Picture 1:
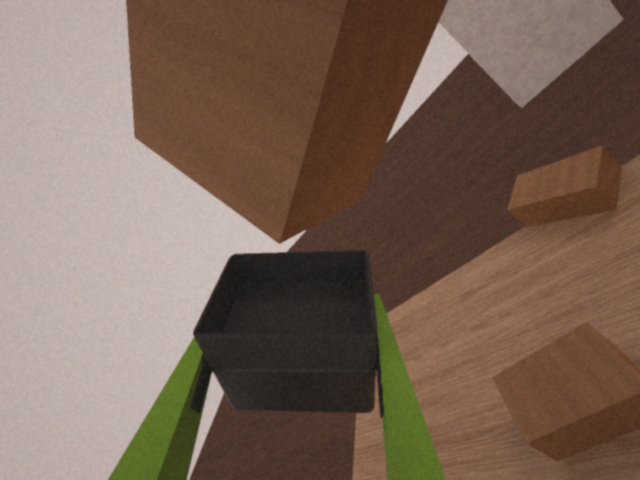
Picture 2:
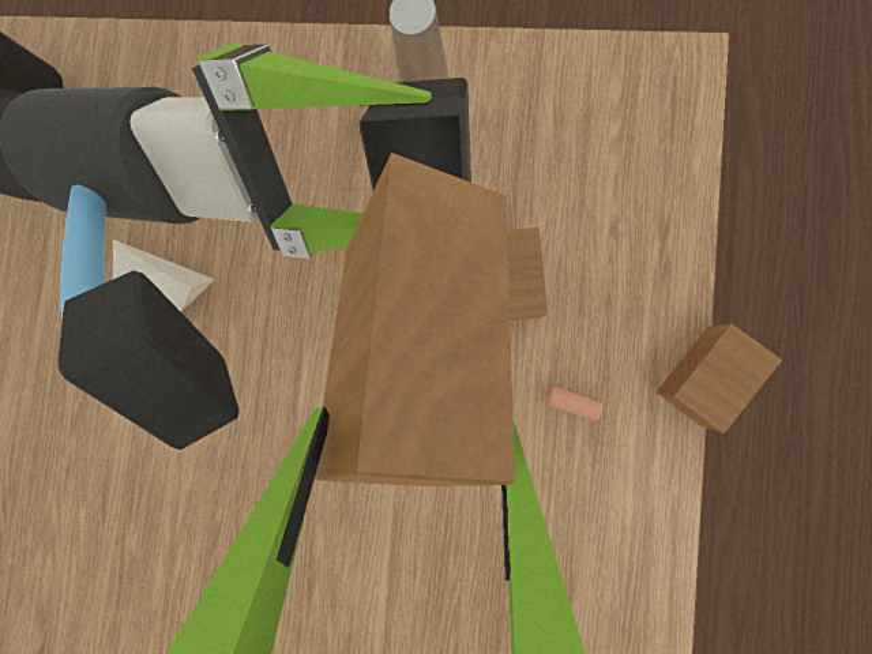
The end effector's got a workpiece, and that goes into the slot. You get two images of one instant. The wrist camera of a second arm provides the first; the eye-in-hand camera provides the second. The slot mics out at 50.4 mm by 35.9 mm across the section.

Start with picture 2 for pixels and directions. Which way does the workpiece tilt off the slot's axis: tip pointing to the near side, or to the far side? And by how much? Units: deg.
near side, 20.3°

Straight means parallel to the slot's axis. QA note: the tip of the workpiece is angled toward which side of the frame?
Left

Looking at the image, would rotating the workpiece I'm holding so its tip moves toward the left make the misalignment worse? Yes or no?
Yes

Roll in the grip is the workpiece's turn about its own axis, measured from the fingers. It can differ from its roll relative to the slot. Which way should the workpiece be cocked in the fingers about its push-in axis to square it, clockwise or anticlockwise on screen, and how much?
anticlockwise, 31.7°

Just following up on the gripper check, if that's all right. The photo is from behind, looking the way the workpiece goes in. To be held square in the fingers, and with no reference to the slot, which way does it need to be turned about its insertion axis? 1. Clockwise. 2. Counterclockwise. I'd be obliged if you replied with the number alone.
2

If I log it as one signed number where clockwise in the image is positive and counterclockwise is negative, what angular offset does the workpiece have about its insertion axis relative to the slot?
32.0°

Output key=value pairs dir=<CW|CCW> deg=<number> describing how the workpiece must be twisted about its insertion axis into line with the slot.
dir=CCW deg=32.0

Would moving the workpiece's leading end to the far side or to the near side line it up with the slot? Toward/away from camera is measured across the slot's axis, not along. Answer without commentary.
far side

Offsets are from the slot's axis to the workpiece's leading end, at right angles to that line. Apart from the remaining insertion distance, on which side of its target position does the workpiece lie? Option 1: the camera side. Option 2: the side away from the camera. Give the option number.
1
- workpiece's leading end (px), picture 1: [254, 173]
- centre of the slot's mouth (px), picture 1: [290, 287]
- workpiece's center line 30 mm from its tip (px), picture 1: [278, 46]
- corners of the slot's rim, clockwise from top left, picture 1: [232, 254], [365, 251], [373, 333], [195, 333]
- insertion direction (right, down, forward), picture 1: [0.09, 0.81, 0.58]
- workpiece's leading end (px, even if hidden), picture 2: [417, 222]
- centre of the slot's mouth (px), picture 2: [417, 185]
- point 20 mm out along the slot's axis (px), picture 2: [410, 210]
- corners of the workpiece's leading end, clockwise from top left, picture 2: [393, 153], [502, 194], [433, 269], [348, 245]
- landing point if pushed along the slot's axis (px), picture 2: [430, 171]
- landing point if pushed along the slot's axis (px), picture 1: [277, 276]

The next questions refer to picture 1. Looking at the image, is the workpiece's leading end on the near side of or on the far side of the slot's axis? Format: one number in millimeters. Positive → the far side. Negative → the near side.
7
